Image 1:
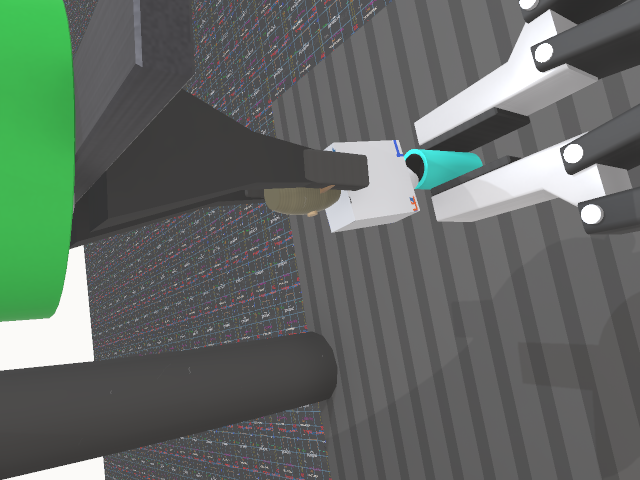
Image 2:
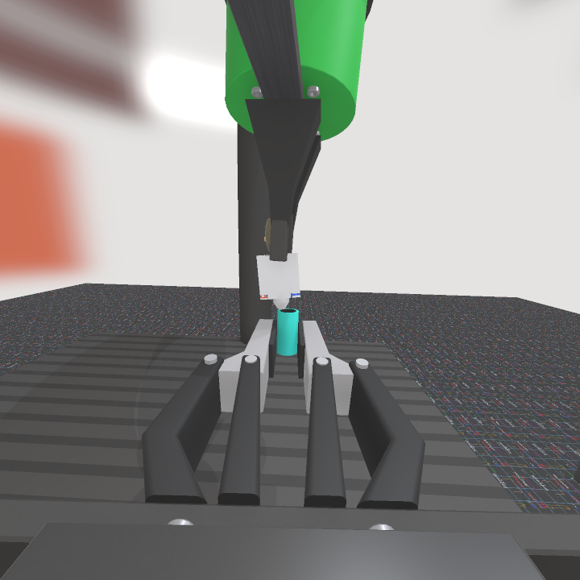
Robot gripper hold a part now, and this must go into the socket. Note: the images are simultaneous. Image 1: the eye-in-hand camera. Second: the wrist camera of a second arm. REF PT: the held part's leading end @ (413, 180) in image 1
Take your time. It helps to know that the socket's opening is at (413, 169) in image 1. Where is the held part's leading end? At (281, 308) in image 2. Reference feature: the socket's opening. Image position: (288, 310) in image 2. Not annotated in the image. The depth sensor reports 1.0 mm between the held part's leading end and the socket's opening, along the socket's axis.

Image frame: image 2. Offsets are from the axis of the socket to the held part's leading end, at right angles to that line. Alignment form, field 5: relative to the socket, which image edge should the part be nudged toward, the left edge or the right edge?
Right edge

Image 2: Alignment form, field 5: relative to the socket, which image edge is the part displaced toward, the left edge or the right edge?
Left edge

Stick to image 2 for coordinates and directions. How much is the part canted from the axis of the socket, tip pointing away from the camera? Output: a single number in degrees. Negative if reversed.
0

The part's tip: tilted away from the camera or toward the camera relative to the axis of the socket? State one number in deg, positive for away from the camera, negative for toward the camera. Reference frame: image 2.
0

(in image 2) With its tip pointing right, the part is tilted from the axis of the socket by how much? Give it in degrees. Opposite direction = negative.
6
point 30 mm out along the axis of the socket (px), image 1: (330, 165)
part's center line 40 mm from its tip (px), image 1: (301, 192)
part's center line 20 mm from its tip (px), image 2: (279, 272)
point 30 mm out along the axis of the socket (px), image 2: (289, 256)
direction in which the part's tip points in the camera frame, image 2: [0.07, 0.99, 0.15]
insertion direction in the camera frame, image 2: [-0.03, 0.99, 0.15]
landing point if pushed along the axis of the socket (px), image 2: (281, 310)
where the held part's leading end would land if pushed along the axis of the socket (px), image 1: (416, 180)
